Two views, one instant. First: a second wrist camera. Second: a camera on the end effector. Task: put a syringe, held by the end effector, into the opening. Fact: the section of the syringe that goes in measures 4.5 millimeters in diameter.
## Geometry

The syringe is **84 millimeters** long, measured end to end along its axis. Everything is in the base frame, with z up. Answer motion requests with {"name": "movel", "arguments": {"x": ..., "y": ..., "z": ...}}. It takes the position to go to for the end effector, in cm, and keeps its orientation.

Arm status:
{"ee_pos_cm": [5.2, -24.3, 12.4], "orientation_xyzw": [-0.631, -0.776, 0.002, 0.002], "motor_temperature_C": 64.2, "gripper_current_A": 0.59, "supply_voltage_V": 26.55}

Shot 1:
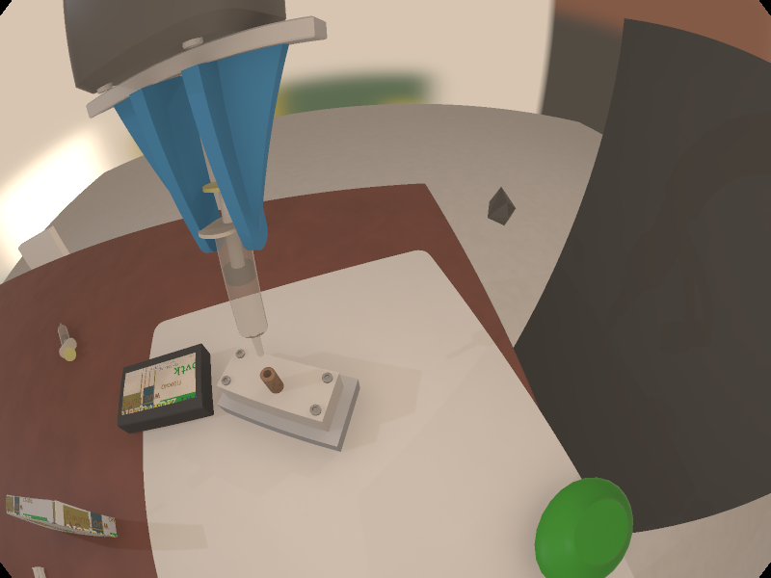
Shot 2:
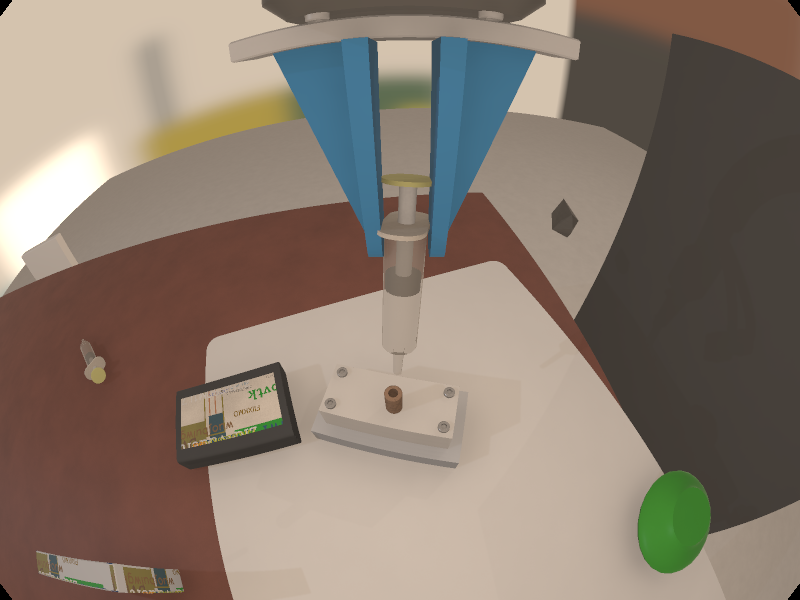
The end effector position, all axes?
[5.2, -24.3, 12.4]
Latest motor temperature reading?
64.2 C
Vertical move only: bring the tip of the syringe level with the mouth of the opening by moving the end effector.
{"name": "movel", "arguments": {"x": 5.2, "y": -24.3, "z": 10.6}}
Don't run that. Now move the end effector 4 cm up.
{"name": "movel", "arguments": {"x": 5.2, "y": -24.3, "z": 16.4}}
